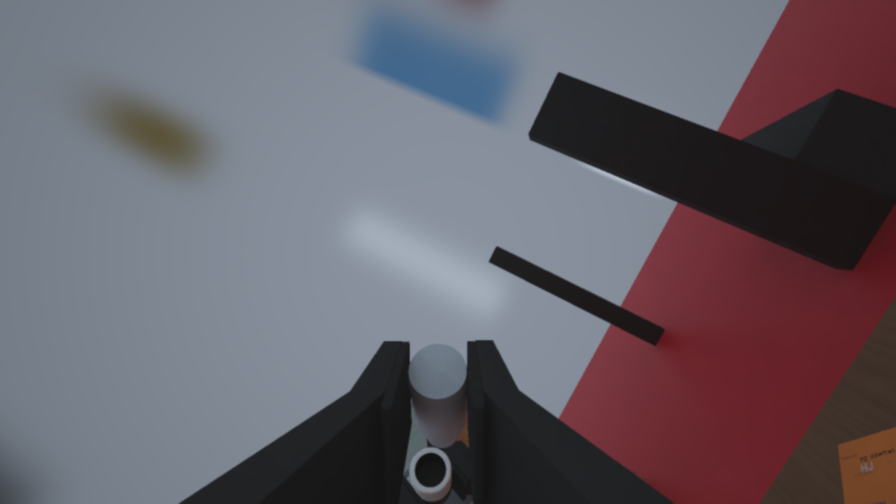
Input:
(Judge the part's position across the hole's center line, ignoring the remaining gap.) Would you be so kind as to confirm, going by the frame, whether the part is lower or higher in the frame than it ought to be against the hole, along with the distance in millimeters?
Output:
Higher, 5 mm
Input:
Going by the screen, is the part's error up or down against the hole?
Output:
The error is up on the screen.
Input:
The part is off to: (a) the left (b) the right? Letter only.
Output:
b
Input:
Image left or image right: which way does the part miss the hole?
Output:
Image right
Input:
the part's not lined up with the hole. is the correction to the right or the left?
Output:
to the left
